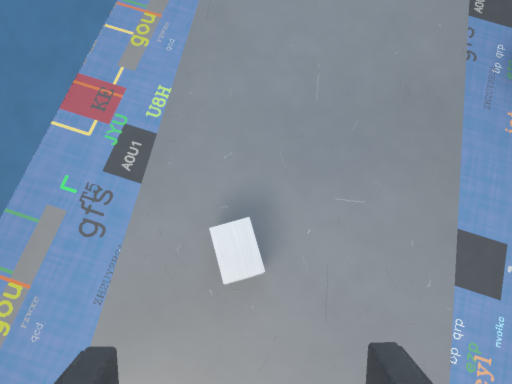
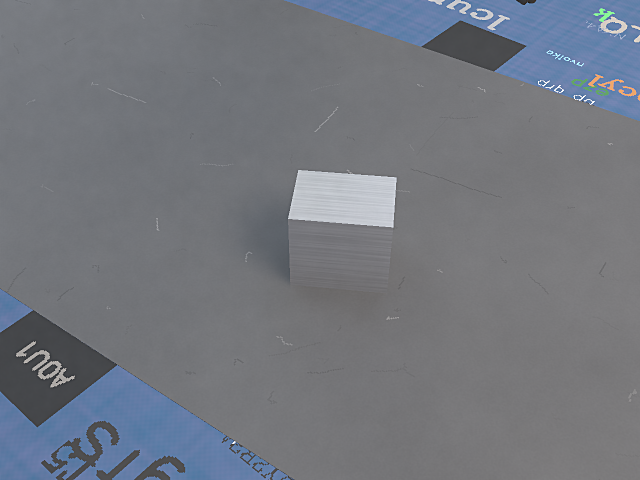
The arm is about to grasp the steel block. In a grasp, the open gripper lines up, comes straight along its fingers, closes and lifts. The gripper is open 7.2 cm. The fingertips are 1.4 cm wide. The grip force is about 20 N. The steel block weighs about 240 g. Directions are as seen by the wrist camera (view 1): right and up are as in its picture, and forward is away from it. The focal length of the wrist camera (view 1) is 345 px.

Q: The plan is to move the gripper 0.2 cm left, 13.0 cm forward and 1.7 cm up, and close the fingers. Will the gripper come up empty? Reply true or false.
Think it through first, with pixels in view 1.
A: Open fingertips: [193, 244] and [300, 244]
Their height above the table: 1.7 cm
Way in: clear.
The fingers overlap it by 2.1 cm from their tips.
Width at the pads: 2.6 cm
Once gripped, the pads press on it head-on.
Weight: about 240 g
Center of mass: [237, 252]
The pads can hold that.
Answer: false

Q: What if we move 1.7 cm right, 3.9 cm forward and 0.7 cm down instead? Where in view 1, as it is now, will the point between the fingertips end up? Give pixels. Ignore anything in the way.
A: [290, 336]

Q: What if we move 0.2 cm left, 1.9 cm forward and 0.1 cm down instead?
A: [239, 343]
